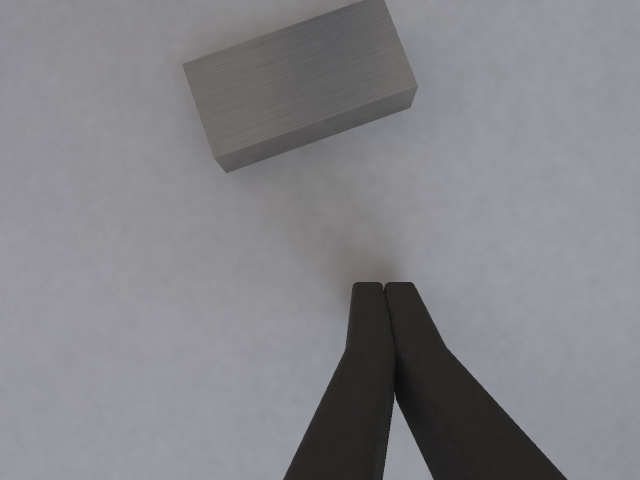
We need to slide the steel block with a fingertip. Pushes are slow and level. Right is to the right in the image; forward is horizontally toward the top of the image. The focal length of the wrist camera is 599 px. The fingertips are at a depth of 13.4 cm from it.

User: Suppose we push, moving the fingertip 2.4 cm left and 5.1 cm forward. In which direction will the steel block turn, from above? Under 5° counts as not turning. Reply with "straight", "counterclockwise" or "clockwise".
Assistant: clockwise
